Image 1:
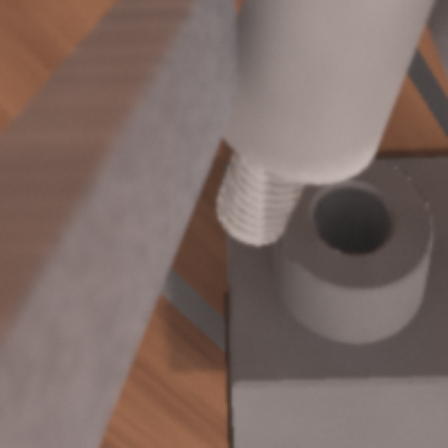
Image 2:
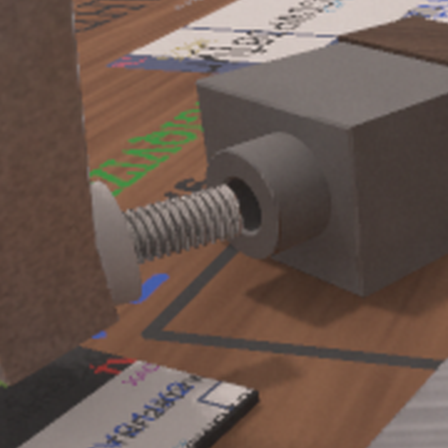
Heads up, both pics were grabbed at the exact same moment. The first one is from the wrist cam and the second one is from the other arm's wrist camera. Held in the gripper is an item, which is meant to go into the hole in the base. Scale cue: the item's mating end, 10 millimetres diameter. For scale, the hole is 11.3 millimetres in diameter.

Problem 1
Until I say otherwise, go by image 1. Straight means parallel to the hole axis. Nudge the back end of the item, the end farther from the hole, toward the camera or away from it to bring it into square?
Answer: Toward the camera

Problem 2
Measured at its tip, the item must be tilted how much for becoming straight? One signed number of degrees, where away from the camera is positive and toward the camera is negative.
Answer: +4°

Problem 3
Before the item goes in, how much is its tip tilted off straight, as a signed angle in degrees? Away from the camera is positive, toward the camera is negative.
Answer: -4°

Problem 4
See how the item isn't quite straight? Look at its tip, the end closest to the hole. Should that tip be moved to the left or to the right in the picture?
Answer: Right

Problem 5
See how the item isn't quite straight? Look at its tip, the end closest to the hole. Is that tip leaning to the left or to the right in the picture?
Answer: Left

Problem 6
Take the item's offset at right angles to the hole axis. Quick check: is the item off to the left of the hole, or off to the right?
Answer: It's off to the left.

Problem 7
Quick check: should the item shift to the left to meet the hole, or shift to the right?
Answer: It should shift to the right.

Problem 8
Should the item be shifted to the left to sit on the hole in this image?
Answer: No

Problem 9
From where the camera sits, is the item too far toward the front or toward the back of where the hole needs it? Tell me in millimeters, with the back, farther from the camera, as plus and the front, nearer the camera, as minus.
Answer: -9.8 mm

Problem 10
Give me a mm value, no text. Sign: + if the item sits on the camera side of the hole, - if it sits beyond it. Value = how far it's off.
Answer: 9.8

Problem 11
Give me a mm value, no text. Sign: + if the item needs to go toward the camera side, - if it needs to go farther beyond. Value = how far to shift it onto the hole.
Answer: -9.8
